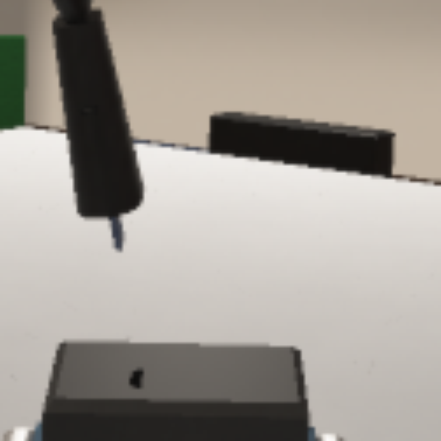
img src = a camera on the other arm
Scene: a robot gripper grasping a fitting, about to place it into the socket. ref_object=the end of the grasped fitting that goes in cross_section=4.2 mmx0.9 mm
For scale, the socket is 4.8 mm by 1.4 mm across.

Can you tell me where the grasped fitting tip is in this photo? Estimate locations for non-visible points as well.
(119, 244)
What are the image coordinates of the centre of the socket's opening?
(136, 378)
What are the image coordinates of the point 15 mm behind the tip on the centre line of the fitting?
(97, 126)
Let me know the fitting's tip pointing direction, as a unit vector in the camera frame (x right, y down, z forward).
[0.12, 0.94, 0.31]
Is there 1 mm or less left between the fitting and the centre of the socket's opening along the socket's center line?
no
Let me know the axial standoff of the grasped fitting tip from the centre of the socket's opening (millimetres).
15
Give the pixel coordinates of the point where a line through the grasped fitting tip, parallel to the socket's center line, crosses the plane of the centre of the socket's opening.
(116, 360)
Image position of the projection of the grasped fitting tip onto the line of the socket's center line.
(140, 260)
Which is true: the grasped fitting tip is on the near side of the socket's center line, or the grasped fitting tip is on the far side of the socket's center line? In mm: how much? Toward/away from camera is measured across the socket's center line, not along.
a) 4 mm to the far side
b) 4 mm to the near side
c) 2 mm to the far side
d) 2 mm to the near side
a
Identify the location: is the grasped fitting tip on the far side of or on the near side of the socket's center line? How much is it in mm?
4 mm to the far side
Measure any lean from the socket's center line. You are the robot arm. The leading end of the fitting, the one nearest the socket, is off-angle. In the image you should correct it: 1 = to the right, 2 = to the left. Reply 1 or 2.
2
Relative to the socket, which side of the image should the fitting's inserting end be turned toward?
Left
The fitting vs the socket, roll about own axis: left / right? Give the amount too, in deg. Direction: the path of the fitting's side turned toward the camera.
Unclear from this view: probably between 6 degrees left and 39 degrees right. I'd look again from closer, or from another side.
